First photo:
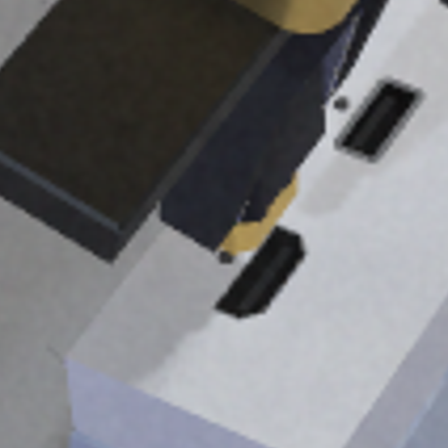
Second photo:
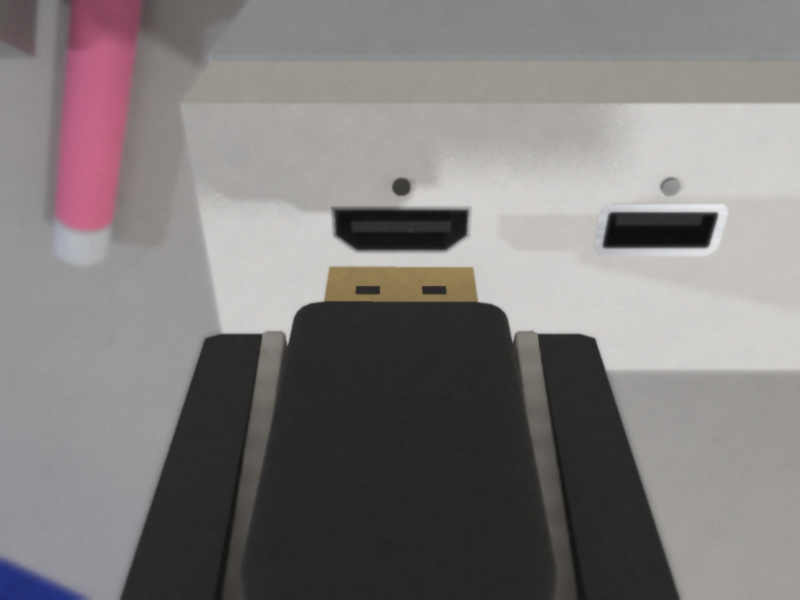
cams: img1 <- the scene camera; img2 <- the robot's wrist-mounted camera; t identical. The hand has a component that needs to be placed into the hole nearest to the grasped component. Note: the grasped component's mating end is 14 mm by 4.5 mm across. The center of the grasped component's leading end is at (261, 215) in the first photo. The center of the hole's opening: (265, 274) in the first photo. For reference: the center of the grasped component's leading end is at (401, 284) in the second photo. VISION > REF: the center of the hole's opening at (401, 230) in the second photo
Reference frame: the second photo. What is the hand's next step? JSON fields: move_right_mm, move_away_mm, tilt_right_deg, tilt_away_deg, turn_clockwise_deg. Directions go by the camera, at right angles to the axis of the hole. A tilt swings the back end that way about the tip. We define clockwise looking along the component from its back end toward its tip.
{"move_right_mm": 0.0, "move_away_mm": 0.1, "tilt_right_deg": 0, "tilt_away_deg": 0, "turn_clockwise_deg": 0}

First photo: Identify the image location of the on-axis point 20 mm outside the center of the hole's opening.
(258, 164)

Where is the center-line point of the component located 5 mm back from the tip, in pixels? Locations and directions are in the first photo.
(259, 187)

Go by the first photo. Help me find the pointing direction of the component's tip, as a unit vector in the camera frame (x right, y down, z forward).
[0.06, 0.73, 0.68]

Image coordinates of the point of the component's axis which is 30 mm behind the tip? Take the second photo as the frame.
(399, 544)

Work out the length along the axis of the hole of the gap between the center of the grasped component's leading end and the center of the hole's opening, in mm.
11.0 mm

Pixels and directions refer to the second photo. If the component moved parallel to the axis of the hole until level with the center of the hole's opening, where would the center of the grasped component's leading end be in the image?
(401, 229)

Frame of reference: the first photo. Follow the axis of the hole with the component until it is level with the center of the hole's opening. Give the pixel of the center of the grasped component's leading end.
(264, 274)

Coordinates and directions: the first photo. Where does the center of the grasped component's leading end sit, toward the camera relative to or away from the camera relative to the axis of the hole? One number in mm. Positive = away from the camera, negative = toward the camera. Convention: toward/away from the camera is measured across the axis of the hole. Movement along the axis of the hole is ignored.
0.0
